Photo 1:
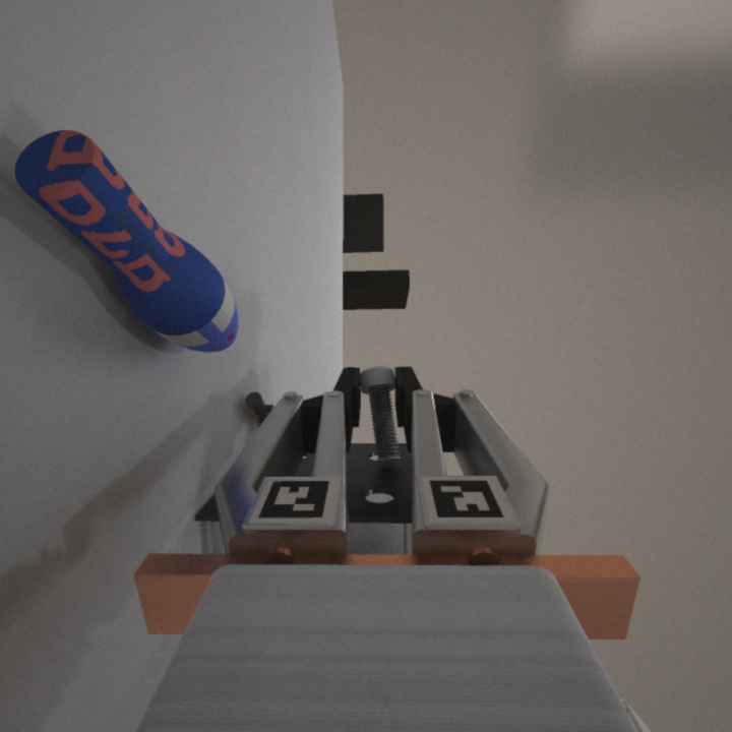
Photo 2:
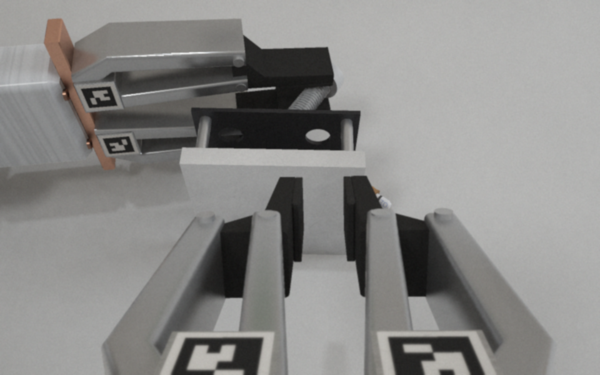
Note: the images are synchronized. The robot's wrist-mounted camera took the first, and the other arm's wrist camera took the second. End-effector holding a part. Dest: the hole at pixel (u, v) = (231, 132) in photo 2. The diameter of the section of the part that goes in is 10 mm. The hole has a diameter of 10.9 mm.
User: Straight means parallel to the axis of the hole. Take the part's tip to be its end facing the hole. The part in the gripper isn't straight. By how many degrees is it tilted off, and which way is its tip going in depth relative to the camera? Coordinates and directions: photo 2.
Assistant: 5°, tip toward the camera
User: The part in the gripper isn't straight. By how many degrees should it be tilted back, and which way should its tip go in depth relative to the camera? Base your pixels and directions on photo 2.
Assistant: 5°, tip away from the camera
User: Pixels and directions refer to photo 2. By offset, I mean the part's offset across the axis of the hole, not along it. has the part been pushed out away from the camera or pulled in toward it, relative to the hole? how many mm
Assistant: pulled in toward the camera, 6.3 mm
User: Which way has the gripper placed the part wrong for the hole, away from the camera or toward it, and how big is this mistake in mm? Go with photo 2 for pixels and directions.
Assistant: Toward the camera, 6.3 mm.
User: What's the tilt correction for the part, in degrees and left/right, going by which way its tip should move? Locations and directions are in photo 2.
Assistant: 28° right
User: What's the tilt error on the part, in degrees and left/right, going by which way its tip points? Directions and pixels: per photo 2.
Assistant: 28° left
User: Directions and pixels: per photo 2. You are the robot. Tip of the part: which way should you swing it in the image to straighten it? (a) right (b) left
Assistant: a
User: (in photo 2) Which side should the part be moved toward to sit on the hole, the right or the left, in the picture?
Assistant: left
